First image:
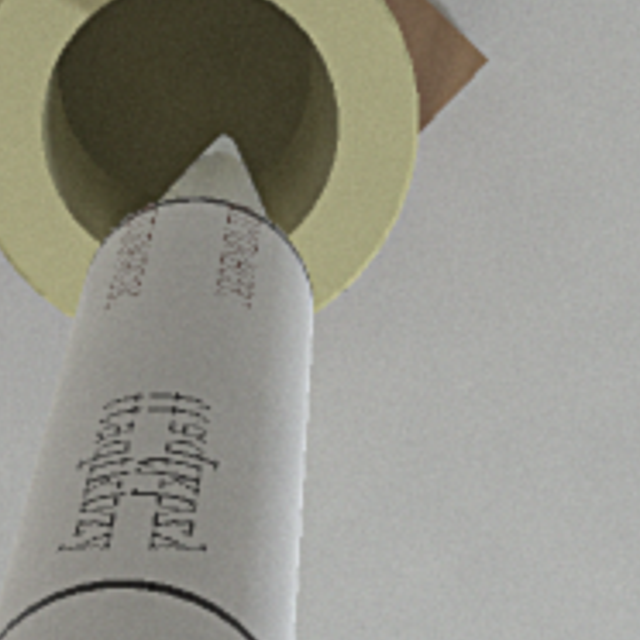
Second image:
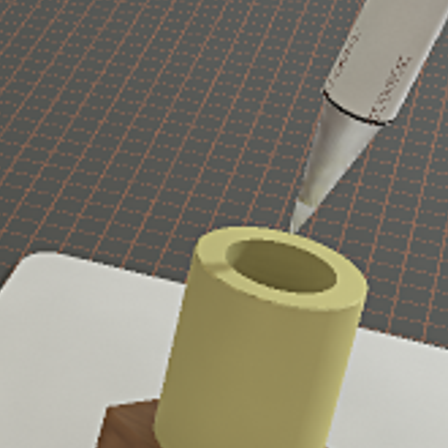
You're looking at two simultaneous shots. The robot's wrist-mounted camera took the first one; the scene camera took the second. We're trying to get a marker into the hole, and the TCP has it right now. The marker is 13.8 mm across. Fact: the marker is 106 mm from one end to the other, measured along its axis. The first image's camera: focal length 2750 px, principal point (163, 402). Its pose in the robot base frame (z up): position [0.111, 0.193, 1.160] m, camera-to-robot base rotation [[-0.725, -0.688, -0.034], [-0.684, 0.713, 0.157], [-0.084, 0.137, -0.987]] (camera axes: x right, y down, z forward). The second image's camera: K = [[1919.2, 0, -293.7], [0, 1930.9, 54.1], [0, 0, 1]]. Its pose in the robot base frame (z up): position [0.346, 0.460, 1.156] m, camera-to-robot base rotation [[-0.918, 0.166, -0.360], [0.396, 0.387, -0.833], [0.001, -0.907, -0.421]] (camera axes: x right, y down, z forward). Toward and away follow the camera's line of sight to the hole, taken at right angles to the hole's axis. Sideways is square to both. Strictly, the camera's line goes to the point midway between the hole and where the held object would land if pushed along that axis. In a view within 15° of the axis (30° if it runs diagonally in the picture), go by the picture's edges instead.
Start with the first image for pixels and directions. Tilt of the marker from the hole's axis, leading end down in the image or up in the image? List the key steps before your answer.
Leading end at (224, 145)
50 mm back along its center line: (175, 443)
If it were straight, that would be at (248, 267)
The difference has a component of 180.2 px down in the image
At about 18.65 px/mm, that's 180.2 / 18.65 = 9.7 mm
Its back end leans asin(9.7 / 50) = 11° that way, so its leading end points up in the image
Final answer: Up
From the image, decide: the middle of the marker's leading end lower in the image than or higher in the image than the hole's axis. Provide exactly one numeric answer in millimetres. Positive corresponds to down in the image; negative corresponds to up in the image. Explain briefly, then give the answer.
Leading end at (224, 145), hole at (190, 127)
Gap along the axis ≈ 6.6 mm
Pushed straight in, it lands at (221, 134)
Its miss has a component of 6.9 px down in the image
Scale that way ≈ 13.85 px/mm
Offset = 6.9 / 13.85 = 0.5 mm
Final answer: 0.5
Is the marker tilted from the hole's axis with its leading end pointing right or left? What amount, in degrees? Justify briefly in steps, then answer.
Leading end at (224, 145)
50 mm back along its center line: (175, 443)
If it were straight, that would be at (248, 267)
The difference has a component of 71.9 px left
At about 19.04 px/mm, that's 71.9 / 19.04 = 3.8 mm
Its back end leans asin(3.8 / 50) = 4° that way, so its leading end points right
Final answer: 4° right
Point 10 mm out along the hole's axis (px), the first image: (192, 144)
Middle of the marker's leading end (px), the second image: (292, 231)
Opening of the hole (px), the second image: (280, 265)
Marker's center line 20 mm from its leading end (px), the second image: (335, 148)
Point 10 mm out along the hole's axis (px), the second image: (292, 219)
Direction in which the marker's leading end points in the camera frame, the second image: [-0.25, 0.83, 0.50]
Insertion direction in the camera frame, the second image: [-0.11, 0.92, 0.37]
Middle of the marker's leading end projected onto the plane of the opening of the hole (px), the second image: (284, 261)
